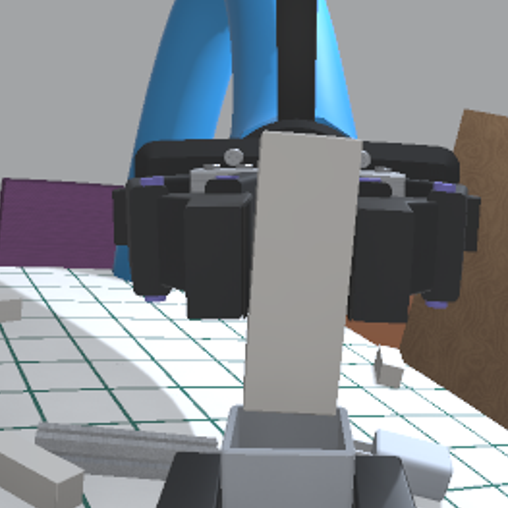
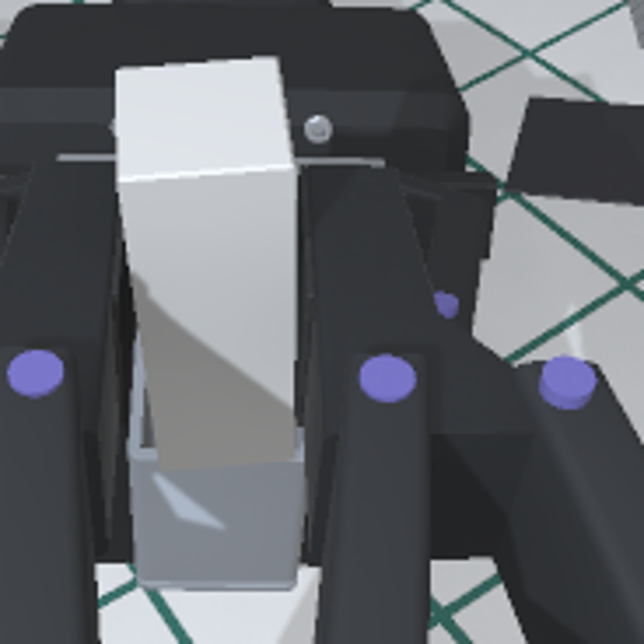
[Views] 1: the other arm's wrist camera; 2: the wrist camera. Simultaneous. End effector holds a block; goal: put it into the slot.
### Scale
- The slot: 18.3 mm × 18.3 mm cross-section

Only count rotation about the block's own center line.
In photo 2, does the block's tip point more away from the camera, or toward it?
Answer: Away
